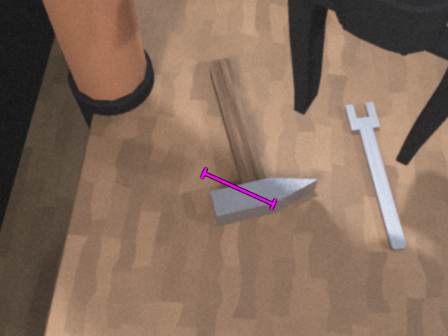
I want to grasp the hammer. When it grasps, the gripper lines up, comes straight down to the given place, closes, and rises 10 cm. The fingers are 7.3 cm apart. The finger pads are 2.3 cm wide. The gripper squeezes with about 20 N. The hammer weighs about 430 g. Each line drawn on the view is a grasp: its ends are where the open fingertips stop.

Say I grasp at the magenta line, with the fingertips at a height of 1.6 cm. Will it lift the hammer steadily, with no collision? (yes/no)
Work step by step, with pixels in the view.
Open fingertips: (204, 173) and (273, 204)
Way in: a finger hits the hammer at (276, 202).
Answer: no
